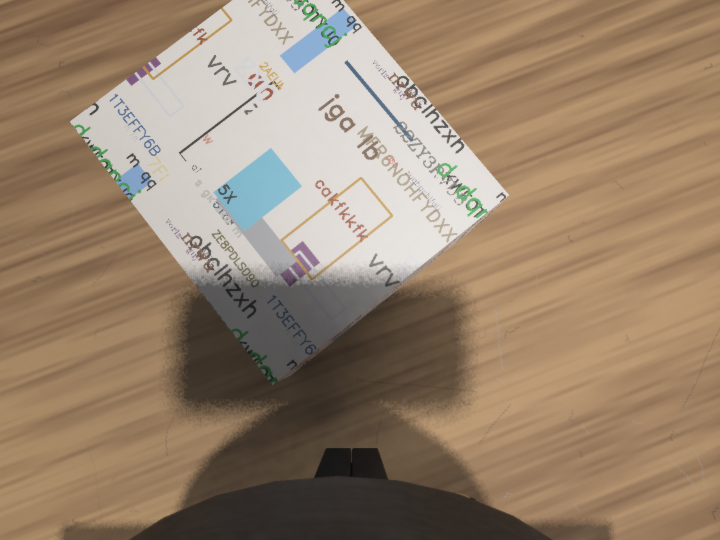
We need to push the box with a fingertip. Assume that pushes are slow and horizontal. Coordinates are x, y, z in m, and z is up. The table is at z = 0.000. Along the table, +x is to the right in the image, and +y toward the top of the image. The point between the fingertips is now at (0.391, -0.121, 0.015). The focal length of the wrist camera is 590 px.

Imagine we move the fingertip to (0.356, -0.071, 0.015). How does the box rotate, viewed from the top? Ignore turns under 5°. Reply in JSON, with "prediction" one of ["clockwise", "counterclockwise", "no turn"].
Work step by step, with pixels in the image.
The push goes from (352, 467) to (205, 244).
In the image, it goes mostly up.
The center of mass is at (295, 176).
The push's line passes left of the center of mass.
Pushing up, left of the center of mass, turns it clockwise.
Answer: {"prediction": "clockwise"}
